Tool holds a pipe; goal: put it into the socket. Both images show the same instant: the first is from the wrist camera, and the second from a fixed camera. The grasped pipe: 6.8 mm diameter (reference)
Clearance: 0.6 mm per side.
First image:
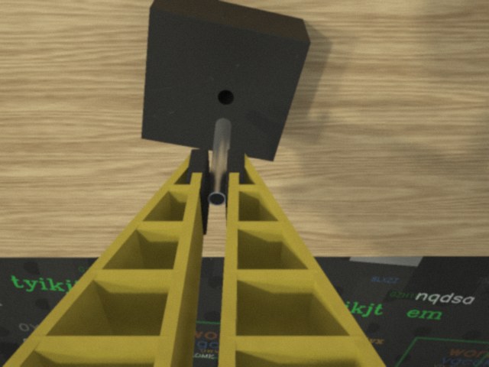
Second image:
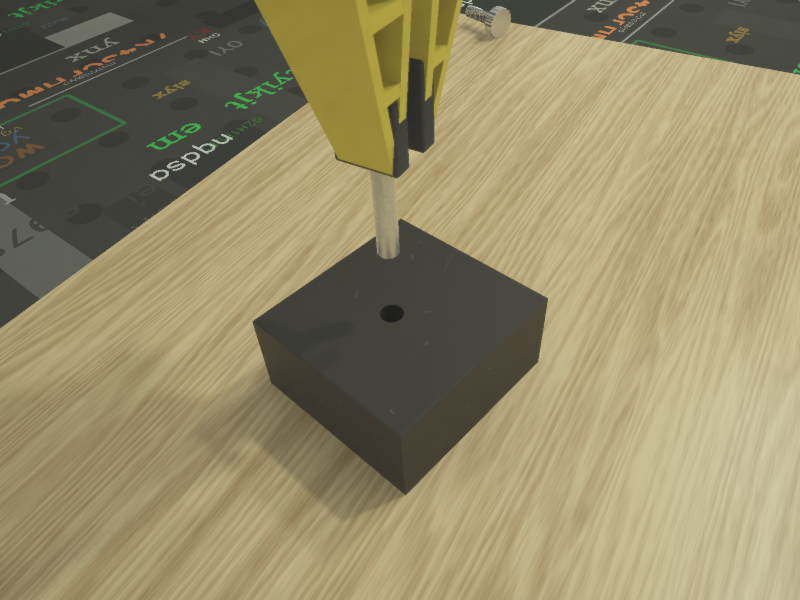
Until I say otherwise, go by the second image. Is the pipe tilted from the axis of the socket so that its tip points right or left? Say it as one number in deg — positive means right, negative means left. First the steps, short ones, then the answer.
Tip at [388, 251]
20 mm back along its center line: [384, 196]
If it were straight, that would be at [383, 196]
The difference has a component of 0.4 px right
At about 3.59 px/mm, that's 0.4 / 3.59 = 0.1 mm
Its rear end leans asin(0.1 / 20) = 0° that way
=> 0

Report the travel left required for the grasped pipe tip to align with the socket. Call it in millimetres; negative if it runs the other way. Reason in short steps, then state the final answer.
Tip at [388, 251], socket at [391, 313]
Gap along the axis ≈ 27.1 mm
Pushed straight in, it lands at [393, 314]
Its miss has a component of 1.7 px right
Scale that way ≈ 3.03 px/mm
Offset = 1.7 / 3.03 = 0.6 mm
=> 0.6

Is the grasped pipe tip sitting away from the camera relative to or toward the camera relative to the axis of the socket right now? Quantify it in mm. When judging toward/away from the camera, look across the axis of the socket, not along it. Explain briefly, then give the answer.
The second image: tip at [388, 251], socket at [391, 313]
The first image: tip at [223, 125], socket at [225, 97]
Let g be the gap along the axis, d the offset away from the second image's camera, and s the offset to the right in the second image
s ≈ 0.5 mm
In the second image it looks 18.6 mm out along the axis: 0.7 g + 0.72 d = 18.6
In the first image it looks -0.1 mm across the axis (right is positive): -0.76 d - 0.66 s = -0.1
Solving: g = 26.9 mm, d = -0.3 mm
=> Toward, 0.3 mm

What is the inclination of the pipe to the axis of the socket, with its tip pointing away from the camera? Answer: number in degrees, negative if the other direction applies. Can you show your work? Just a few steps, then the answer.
If it were straight, the pipe would be seen about 50° from end-on
It's seen about 50° from end-on
Its rear end leans 50 - 50 = 0°
=> 0
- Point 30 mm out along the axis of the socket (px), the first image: [223, 129]
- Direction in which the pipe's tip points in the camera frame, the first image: [0.01, -0.63, 0.78]
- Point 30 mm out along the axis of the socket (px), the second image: [385, 243]
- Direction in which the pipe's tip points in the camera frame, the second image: [0.04, 0.71, 0.71]
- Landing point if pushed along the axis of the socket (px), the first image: [225, 96]
